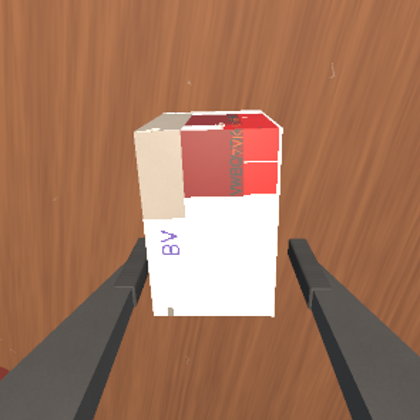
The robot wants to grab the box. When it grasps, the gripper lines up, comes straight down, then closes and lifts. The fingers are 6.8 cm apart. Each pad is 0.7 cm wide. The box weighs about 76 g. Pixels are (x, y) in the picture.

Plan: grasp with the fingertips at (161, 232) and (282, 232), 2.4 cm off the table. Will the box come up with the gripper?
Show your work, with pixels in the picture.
Way in: clear.
The fingers overlap it by 4.1 cm from their tips.
Width at the pads: 5.4 cm
Once gripped, the pads press on it head-on.
Weight: about 76 g
Center of mass: (212, 202), 2.2 cm horizontally from the middle of where it's gripped
The pads can hold that.
Answer: Yes
